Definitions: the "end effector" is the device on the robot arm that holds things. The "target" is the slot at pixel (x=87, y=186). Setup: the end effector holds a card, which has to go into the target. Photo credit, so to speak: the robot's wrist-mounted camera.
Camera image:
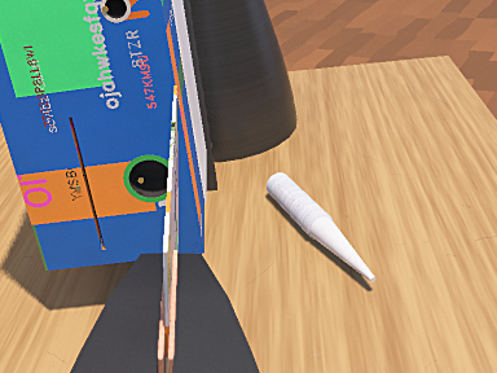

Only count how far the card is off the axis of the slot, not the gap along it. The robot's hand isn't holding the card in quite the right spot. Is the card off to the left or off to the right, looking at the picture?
It's off to the right.
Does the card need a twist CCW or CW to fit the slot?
It needs an 8° twist CCW.
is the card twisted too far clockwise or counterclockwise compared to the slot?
clockwise
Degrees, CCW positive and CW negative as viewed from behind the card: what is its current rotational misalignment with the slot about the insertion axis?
-8°
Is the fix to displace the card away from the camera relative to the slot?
Yes
